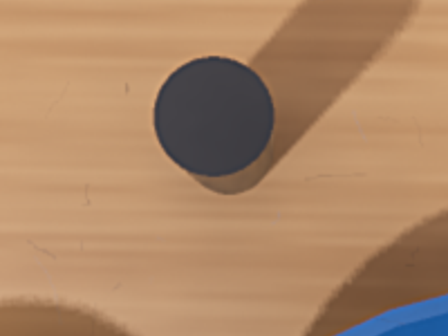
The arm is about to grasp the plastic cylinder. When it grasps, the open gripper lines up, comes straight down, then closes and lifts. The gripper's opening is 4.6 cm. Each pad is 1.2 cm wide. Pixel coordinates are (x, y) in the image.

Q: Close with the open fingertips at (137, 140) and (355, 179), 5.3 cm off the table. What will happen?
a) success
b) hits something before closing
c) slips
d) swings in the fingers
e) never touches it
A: a
